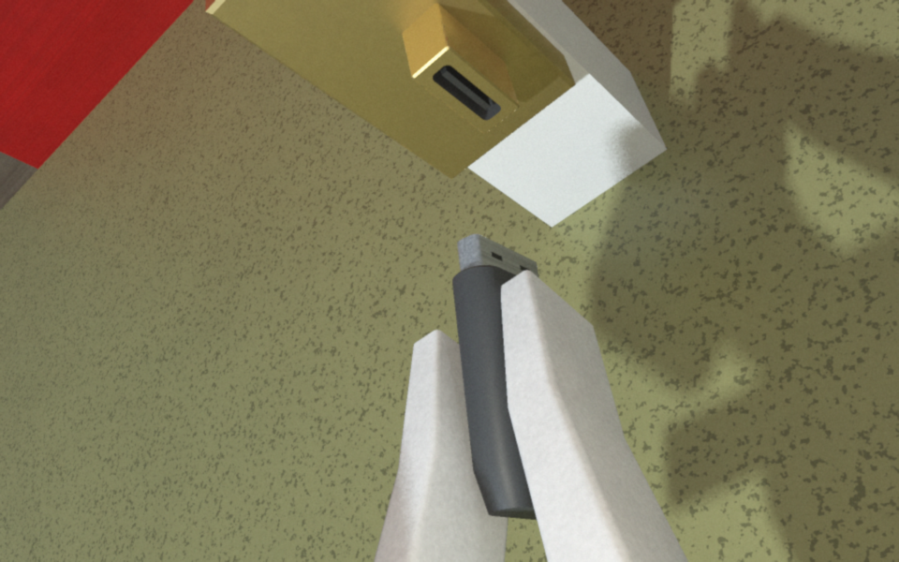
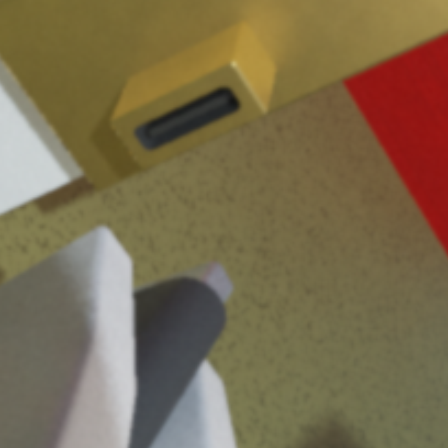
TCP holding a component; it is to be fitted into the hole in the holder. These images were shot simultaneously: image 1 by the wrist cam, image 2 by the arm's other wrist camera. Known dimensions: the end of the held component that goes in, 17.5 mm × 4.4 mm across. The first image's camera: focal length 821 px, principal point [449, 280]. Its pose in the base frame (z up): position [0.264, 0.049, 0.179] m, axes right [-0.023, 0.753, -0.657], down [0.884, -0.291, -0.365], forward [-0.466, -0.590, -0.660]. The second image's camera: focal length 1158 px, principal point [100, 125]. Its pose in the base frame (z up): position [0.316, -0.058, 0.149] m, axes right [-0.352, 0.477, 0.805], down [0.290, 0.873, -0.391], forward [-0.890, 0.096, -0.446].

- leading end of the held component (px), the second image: [167, 294]

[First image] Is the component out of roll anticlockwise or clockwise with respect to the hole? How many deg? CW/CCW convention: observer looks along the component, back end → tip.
anticlockwise, 0.3 deg

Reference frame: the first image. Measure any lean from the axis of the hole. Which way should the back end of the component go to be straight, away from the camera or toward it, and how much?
Toward the camera, 11.5 degrees.

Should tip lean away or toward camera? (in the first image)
away
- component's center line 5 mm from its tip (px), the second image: [151, 316]

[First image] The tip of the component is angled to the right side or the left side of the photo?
It is angled to the right side.

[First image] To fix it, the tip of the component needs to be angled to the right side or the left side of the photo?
It needs to be angled to the left side.

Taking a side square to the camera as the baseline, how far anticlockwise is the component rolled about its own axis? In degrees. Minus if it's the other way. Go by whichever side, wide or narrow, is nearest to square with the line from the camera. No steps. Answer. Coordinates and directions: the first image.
+33.8
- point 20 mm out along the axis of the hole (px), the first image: [486, 162]
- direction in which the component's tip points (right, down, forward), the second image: [0.42, -0.39, 0.82]
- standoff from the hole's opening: 45.6 mm
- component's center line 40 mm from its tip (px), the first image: [532, 497]
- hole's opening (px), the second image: [186, 119]
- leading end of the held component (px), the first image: [498, 252]
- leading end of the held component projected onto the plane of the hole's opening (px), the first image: [451, 77]

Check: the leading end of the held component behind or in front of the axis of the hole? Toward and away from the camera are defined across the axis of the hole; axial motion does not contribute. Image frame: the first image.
in front

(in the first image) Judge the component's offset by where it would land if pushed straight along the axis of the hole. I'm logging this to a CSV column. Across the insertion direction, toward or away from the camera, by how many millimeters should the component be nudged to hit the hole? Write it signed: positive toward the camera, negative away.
-5.1
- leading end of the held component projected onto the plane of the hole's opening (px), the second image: [218, 107]
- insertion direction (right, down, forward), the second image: [0.22, -0.50, 0.84]
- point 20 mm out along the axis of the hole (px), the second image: [163, 190]
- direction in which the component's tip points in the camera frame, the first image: [-0.10, -0.90, 0.42]
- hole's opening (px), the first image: [467, 93]

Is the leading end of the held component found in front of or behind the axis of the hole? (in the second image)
in front

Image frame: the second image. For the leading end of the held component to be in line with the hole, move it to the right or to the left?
left

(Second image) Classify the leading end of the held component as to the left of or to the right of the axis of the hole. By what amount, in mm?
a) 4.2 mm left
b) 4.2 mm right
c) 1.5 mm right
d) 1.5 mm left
b
